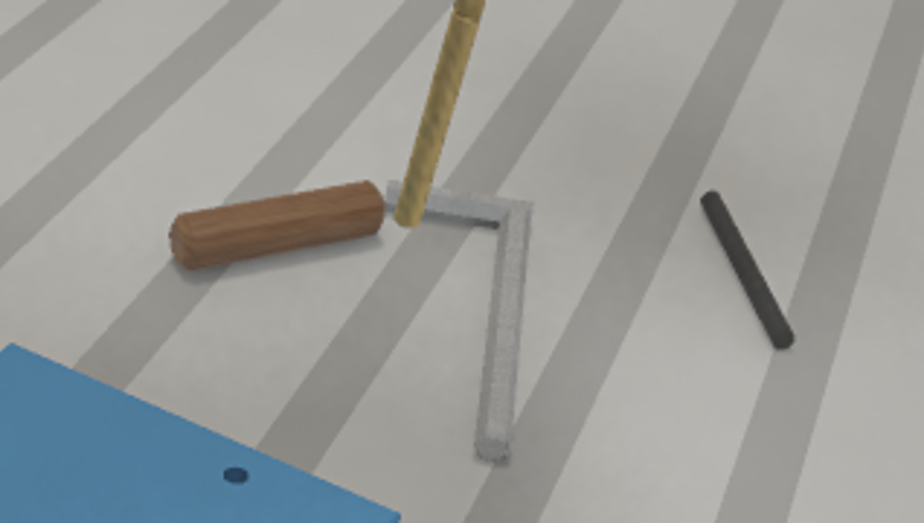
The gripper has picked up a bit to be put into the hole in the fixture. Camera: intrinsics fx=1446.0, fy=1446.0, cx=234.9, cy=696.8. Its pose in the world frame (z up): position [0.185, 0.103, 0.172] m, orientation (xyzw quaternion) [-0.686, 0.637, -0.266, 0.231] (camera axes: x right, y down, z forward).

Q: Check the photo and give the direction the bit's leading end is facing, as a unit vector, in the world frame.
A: [-0.07, 0.11, -0.99]
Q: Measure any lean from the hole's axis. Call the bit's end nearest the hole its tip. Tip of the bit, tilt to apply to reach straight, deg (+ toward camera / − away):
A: -4.3°
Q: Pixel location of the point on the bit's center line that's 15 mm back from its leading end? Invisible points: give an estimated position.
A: [440, 103]
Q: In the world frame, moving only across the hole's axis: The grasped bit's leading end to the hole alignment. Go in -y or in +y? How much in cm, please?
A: 1.79 cm +y
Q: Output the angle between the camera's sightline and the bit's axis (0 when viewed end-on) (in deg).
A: 64.8
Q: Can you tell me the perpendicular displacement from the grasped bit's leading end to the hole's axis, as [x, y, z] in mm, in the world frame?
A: [-2.1, 17.9, 0.0]
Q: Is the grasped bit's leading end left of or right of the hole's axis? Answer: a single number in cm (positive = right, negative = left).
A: 1.78
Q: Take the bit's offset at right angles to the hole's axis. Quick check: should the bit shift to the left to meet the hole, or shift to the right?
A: It should shift to the left.
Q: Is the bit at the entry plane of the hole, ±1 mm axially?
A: No
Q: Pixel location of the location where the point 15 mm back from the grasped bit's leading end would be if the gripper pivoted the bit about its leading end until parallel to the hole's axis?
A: [426, 105]
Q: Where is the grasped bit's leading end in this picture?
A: [405, 223]
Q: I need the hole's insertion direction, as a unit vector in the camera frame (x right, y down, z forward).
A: [-0.07, 0.65, 0.75]
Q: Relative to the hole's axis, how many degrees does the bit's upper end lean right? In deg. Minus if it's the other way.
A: 6.2
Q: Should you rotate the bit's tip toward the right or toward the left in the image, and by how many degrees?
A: Toward the right, 6.2°
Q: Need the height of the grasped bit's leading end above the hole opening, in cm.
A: 4.05
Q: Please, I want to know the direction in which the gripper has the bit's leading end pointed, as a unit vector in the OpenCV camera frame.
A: [-0.18, 0.69, 0.70]
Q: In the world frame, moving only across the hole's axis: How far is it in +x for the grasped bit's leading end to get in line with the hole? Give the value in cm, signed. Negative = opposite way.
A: -0.21
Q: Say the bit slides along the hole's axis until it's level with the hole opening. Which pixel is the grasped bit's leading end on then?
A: [361, 476]
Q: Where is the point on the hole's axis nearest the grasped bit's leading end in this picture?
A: [259, 219]
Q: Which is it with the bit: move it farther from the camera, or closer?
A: Move it closer to the camera, 3.3 mm.
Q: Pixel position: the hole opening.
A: [236, 475]
